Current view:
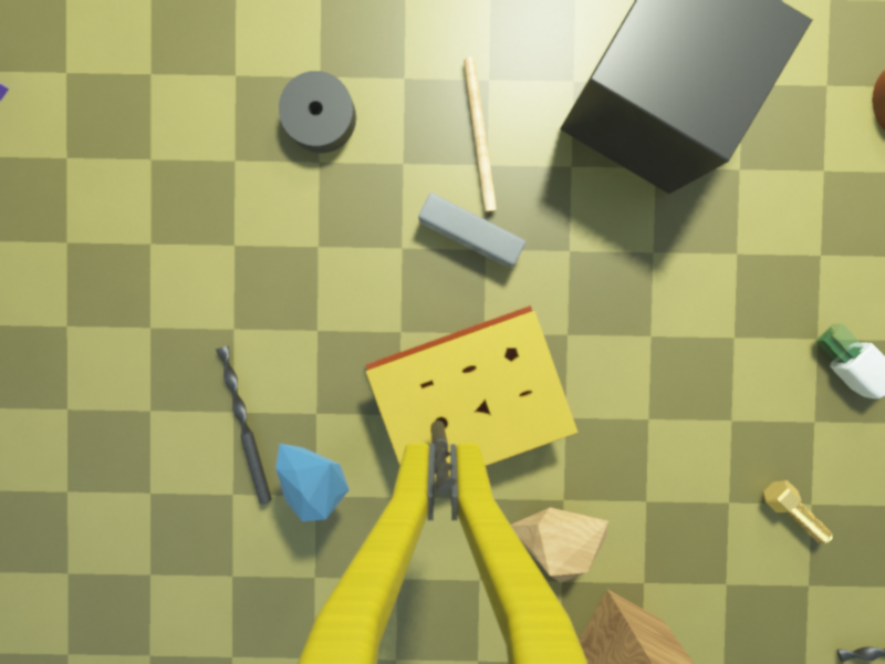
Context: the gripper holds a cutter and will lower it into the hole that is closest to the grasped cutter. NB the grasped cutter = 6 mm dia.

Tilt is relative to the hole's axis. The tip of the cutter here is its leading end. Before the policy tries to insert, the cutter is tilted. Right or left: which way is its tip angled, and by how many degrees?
Left, 2 degrees

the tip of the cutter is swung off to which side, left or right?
left

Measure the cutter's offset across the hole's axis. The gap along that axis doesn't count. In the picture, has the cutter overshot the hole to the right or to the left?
It has overshot to the left.

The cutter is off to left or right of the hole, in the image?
Left

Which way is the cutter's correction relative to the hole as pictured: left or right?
Right

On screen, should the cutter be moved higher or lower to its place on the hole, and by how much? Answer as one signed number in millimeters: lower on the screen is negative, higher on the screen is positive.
-1 mm

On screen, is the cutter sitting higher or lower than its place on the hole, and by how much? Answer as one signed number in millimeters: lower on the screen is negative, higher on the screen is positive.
+1 mm

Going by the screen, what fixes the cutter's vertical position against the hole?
Bring it lower
